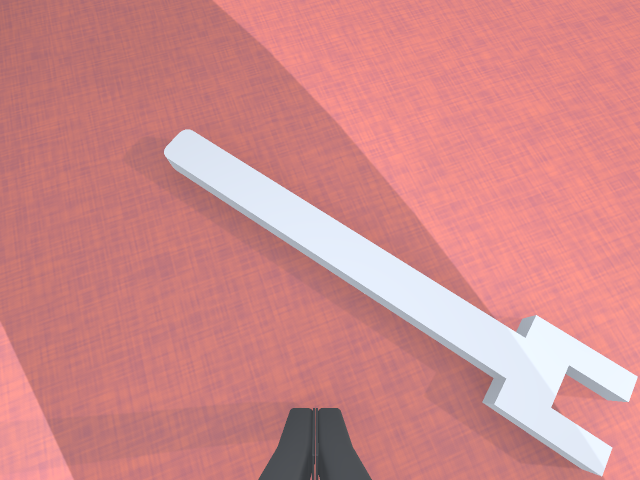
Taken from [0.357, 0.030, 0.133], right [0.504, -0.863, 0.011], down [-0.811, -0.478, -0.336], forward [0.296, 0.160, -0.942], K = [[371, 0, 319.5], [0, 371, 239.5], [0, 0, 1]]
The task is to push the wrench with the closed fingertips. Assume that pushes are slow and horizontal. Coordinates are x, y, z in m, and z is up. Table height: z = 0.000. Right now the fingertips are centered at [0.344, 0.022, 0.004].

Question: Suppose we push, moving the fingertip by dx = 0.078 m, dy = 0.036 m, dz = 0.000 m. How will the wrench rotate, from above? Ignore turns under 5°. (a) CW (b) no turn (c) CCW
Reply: a

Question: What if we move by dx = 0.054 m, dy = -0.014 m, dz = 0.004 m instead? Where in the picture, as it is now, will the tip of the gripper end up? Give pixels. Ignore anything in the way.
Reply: [431, 295]

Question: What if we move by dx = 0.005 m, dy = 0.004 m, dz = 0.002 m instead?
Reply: [313, 403]
